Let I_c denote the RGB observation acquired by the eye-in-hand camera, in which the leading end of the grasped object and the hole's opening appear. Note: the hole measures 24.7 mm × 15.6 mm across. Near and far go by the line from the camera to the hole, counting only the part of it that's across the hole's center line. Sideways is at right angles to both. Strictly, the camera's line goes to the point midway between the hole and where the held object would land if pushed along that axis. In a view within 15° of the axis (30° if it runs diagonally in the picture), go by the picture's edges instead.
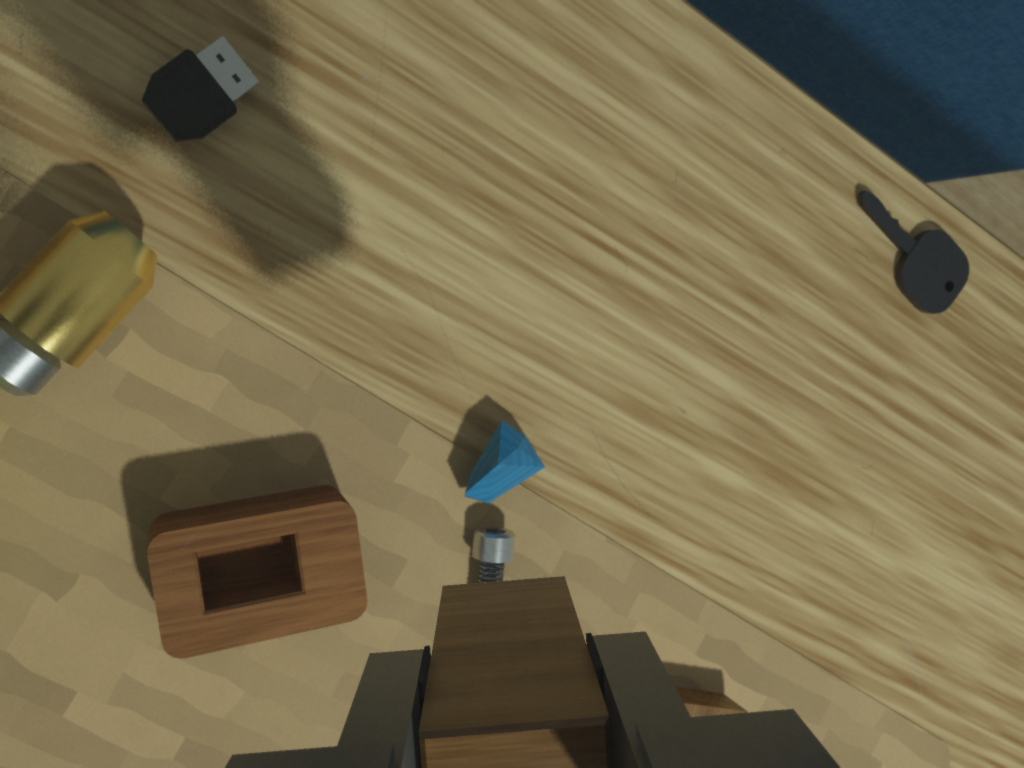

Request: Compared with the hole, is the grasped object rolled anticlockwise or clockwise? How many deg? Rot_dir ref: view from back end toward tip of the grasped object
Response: Clockwise, 3°
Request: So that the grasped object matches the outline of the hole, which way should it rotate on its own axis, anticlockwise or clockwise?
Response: Anticlockwise
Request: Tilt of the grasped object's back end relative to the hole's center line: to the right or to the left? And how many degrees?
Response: Left, 14°
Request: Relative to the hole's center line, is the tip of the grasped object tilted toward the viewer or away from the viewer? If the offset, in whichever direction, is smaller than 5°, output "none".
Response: Away
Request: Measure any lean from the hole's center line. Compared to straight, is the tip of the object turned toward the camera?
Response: No
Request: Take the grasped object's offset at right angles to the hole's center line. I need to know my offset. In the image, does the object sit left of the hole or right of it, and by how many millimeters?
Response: Right of it, 42.1 mm
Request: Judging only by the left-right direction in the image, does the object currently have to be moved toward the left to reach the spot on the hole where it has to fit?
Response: Yes
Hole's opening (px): (250, 572)
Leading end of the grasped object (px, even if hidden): (506, 616)
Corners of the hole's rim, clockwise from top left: (195, 552), (294, 534), (302, 591), (204, 612)
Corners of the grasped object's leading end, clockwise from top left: (446, 588), (560, 579), (565, 645), (451, 654)
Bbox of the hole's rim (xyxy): [195, 534, 302, 612]
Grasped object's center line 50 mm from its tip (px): (514, 722)
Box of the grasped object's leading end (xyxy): [446, 579, 565, 654]
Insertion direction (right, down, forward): [-0.33, -0.09, 0.94]
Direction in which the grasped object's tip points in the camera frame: [-0.03, -0.06, 1.00]
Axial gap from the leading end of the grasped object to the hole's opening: 77.3 mm
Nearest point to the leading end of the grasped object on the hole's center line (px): (281, 691)
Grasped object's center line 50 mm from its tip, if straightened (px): (617, 727)
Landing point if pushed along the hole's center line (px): (413, 524)
